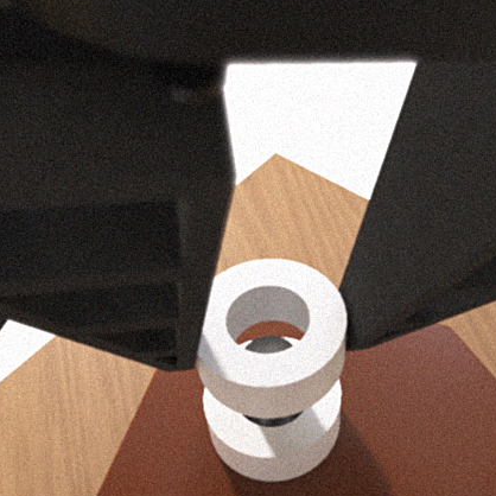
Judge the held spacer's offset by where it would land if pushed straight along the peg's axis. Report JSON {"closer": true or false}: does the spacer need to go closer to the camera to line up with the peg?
{"closer": true}
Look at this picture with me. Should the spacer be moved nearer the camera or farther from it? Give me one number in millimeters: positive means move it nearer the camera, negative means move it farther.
+0.8 mm
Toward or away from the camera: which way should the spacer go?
Toward the camera
